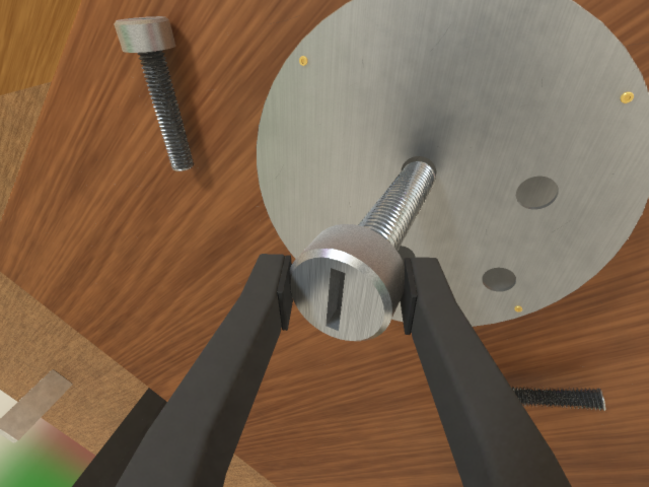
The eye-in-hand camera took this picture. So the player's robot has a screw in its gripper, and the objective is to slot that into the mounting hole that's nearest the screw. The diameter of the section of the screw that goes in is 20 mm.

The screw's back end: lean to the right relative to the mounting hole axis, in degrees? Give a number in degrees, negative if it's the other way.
-7.8
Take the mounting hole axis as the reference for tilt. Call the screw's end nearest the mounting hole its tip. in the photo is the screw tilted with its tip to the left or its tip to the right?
right
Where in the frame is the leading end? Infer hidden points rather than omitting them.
(418, 177)
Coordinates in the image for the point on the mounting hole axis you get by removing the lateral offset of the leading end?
(416, 178)
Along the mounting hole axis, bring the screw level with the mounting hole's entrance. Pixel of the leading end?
(419, 171)
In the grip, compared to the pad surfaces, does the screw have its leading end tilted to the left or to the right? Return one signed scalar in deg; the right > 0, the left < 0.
21.9
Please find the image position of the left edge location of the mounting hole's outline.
(401, 168)
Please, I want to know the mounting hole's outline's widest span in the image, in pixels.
36 px
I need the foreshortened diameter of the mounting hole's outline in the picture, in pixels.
32 px
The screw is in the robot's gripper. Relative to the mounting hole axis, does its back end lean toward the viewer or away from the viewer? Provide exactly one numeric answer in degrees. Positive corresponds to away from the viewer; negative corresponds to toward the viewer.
-2.7
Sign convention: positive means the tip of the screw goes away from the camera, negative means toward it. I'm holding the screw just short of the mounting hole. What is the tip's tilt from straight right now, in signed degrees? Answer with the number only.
2.7
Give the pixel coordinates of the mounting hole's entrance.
(418, 172)
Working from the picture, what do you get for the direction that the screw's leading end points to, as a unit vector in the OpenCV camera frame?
[0.43, -0.49, 0.76]
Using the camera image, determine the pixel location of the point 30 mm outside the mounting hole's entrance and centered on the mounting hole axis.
(411, 196)
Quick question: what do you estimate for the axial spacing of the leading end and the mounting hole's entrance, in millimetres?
8 mm
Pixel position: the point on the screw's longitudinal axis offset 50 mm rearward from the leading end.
(392, 215)
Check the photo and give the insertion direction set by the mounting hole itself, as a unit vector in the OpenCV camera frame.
[0.31, -0.57, 0.76]
